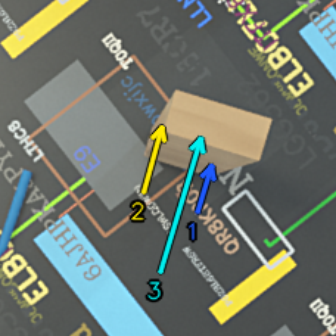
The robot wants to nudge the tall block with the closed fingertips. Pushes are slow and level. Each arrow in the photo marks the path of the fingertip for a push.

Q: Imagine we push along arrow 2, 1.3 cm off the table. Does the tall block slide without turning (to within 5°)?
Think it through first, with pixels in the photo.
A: The push goes from (143, 192) to (161, 127).
In the photo, it goes mostly up.
The center of mass is at (195, 141). Projected to the push's height, it's at (184, 149).
The push's line passes left of the center of mass.
Pushing up, left of the center of mass, turns it clockwise.
Answer: No
